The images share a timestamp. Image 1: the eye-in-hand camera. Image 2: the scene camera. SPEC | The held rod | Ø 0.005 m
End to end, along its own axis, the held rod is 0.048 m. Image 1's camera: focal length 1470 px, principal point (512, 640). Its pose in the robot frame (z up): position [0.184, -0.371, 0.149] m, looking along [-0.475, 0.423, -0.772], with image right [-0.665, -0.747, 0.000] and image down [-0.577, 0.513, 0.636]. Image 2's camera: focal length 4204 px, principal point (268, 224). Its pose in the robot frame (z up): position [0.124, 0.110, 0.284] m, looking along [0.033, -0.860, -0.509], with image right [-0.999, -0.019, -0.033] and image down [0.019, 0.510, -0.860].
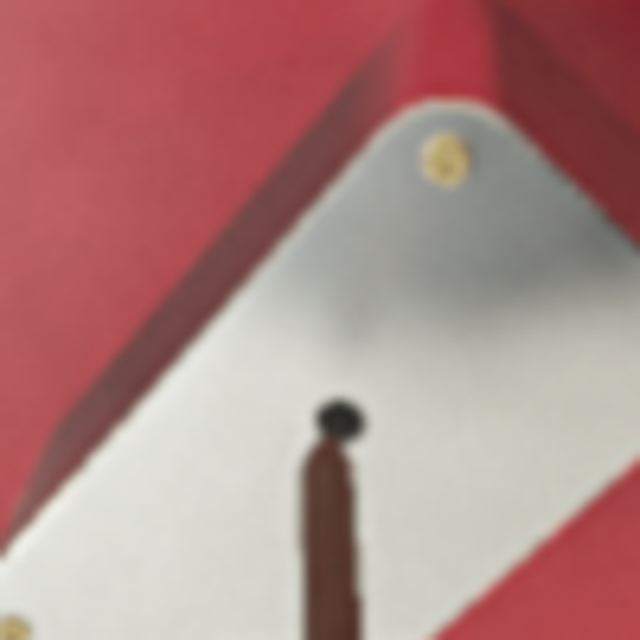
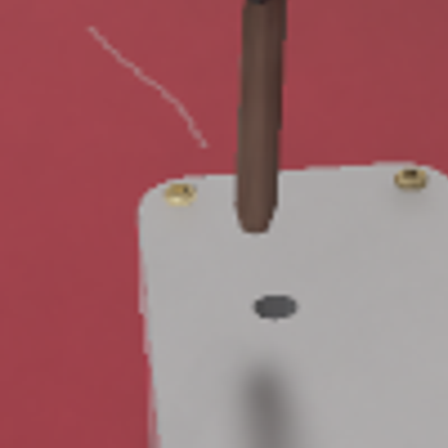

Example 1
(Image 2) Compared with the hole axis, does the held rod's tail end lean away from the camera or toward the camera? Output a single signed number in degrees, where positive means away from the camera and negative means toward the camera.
4.5
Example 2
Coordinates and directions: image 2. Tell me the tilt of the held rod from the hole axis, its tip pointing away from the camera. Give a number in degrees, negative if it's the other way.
-4.5
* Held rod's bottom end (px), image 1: (327, 451)
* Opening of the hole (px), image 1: (340, 421)
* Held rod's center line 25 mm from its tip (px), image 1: (332, 624)
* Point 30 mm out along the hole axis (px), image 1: (307, 614)
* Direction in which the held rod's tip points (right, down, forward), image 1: [-0.11, -0.63, 0.77]
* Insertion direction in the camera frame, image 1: [0.00, -0.64, 0.77]
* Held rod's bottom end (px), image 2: (254, 227)
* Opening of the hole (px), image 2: (275, 307)
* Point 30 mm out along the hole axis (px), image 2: (266, 82)
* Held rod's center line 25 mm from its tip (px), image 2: (264, 30)
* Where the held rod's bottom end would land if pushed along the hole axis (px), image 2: (257, 299)
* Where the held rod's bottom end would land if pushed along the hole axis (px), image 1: (337, 396)
